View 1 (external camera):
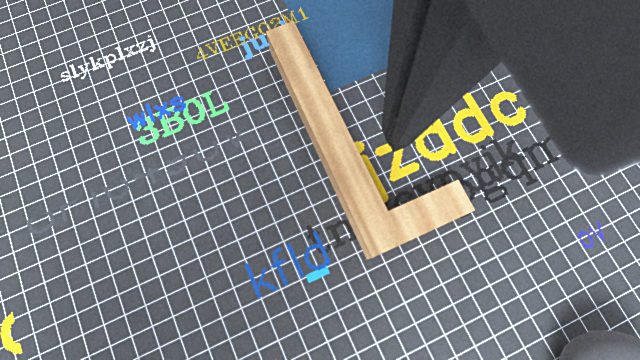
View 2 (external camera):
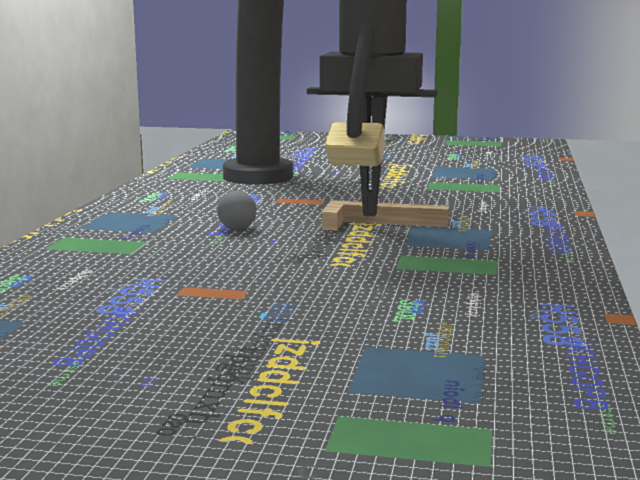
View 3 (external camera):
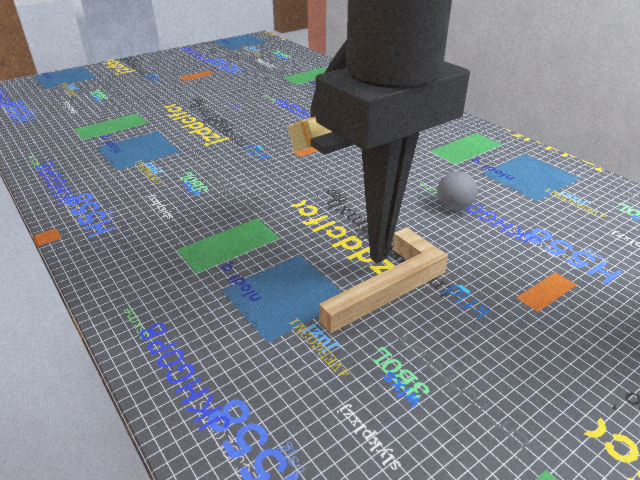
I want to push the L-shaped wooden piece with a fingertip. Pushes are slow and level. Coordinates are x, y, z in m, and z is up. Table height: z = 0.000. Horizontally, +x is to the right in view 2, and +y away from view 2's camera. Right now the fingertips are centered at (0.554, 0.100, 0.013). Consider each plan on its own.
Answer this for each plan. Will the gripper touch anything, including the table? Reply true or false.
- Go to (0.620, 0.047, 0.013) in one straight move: false
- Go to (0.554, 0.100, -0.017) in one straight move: true
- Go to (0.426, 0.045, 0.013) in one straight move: true
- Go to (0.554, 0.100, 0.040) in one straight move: false
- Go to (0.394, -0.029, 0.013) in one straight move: false
